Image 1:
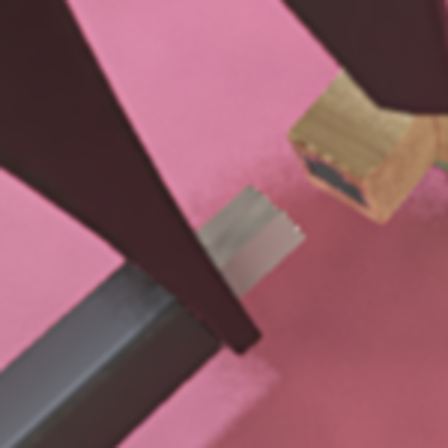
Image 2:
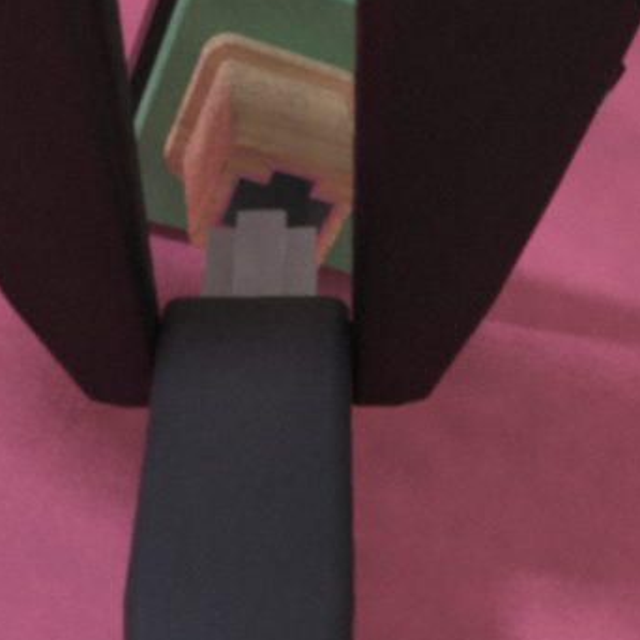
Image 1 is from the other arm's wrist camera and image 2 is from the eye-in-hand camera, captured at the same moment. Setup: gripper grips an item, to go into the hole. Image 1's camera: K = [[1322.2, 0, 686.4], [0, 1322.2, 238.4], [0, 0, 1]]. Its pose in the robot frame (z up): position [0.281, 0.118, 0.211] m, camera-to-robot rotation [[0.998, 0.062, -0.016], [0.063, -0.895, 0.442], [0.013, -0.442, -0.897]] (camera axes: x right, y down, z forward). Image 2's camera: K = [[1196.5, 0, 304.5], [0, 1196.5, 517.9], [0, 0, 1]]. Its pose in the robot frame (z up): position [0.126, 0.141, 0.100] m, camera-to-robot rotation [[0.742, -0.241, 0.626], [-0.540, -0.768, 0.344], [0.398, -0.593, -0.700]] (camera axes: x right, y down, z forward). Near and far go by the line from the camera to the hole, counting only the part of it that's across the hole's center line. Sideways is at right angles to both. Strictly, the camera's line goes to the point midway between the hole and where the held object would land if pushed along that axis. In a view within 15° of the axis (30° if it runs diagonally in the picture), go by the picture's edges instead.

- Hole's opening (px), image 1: (334, 180)
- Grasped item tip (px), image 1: (275, 211)
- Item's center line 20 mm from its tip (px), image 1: (178, 300)
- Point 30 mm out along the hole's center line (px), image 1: (211, 325)
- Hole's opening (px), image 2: (276, 213)
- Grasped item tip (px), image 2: (263, 251)
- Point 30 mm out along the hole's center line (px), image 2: (308, 401)
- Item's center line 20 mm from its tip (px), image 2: (256, 377)
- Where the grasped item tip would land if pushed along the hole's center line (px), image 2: (255, 194)
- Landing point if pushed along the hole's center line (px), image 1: (315, 165)
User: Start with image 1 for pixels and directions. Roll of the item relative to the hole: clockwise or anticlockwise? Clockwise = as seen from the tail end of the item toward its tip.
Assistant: Anticlockwise
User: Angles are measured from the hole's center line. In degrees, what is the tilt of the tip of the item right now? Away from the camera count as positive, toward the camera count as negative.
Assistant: -4°
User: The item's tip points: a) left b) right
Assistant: b
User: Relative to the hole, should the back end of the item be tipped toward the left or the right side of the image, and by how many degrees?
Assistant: Toward the right side, 7 degrees
